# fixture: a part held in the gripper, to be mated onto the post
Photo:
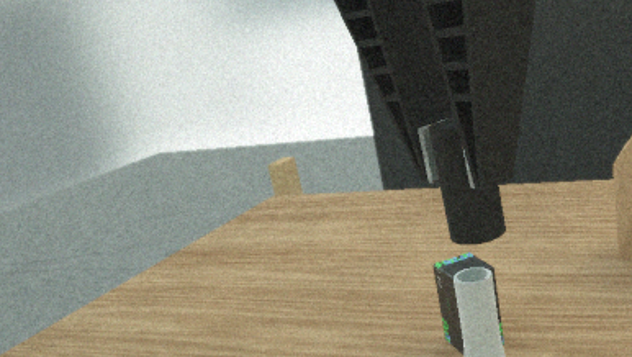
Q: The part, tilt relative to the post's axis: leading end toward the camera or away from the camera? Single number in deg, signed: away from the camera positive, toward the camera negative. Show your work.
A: If it were straight, the part would be seen about 70° from end-on
It's seen about 70° from end-on
Its top leans 70 - 70 = 0°
Final answer: 0

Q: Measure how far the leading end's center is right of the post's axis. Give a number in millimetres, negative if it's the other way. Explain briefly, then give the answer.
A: Leading end at (478, 234), post at (472, 275)
Gap along the axis ≈ 11.6 mm
Pushed straight on, it lands at (483, 272)
Its miss has a component of 11.5 px right
Scale that way ≈ 3.57 px/mm
Offset = 11.5 / 3.57 = 3.2 mm
Final answer: +3.2

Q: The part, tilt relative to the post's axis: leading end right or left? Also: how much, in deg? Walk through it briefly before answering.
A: Leading end at (478, 234)
20 mm back along its center line: (465, 164)
If it were straight, that would be at (468, 164)
The difference has a component of 2.9 px left
At about 3.79 px/mm, that's 2.9 / 3.79 = 0.8 mm
Its top leans asin(0.8 / 20) = 2° that way, so its leading end points right
Final answer: Right, 2 degrees
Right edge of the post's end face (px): (491, 272)
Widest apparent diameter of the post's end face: 39 px
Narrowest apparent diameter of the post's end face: 15 px
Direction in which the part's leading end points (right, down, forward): [0.19, 0.92, 0.34]
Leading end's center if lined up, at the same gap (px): (466, 236)
